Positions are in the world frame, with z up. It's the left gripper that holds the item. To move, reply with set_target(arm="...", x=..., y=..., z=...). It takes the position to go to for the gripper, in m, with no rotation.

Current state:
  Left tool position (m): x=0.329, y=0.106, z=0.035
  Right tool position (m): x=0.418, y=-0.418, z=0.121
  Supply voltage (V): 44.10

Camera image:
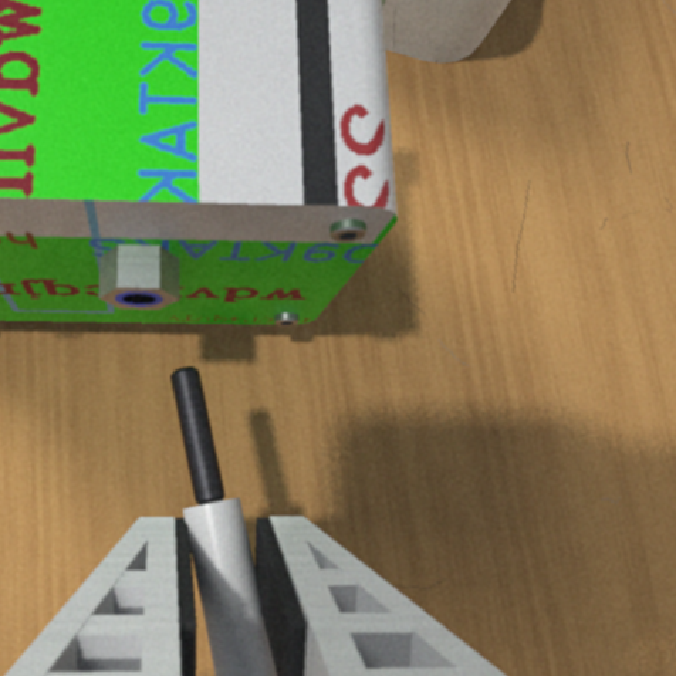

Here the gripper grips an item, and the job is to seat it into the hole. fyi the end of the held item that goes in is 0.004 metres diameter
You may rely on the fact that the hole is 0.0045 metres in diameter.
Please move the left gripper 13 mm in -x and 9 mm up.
set_target(arm="left", x=0.316, y=0.106, z=0.044)
